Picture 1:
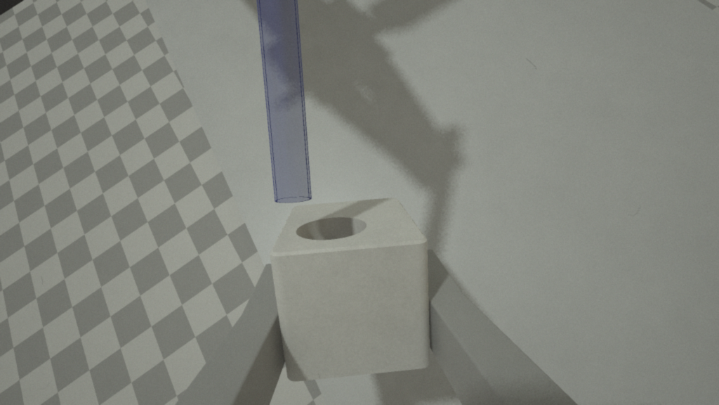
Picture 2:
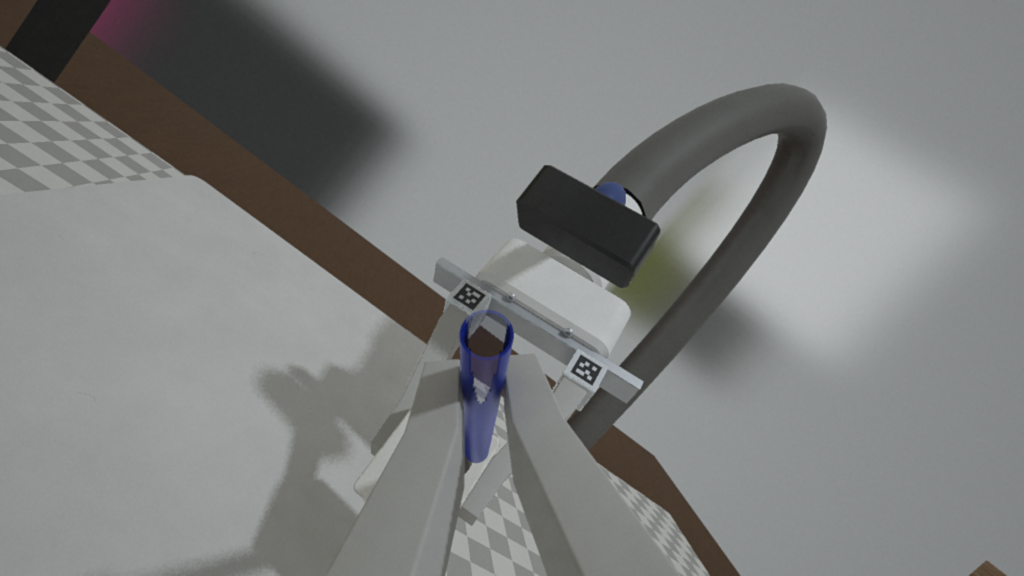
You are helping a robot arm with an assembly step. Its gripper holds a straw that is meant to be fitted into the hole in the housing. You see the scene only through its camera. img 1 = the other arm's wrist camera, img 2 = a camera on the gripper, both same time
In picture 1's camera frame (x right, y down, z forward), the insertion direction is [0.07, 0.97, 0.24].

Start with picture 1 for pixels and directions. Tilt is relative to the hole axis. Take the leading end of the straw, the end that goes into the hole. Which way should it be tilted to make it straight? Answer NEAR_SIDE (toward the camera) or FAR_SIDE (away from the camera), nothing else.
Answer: FAR_SIDE
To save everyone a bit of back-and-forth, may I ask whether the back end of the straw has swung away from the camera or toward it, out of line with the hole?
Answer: Away
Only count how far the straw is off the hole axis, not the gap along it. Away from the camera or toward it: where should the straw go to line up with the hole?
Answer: Away from it
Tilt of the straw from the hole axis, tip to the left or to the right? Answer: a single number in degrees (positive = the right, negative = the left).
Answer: -2.0
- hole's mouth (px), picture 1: (331, 227)
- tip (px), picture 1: (293, 199)
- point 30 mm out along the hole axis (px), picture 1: (320, 110)
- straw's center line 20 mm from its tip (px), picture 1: (286, 115)
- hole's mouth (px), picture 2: (449, 454)
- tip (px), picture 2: (476, 450)
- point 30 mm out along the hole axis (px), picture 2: (451, 435)
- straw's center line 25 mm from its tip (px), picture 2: (477, 436)
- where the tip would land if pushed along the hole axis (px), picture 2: (474, 455)
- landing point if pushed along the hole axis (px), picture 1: (297, 236)
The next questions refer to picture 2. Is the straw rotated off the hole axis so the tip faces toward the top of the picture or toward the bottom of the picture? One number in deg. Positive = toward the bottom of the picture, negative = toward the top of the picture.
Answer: -2.3
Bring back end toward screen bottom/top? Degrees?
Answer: Toward screen top, 2.3°
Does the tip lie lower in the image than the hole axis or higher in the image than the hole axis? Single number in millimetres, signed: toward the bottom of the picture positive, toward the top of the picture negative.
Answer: 0
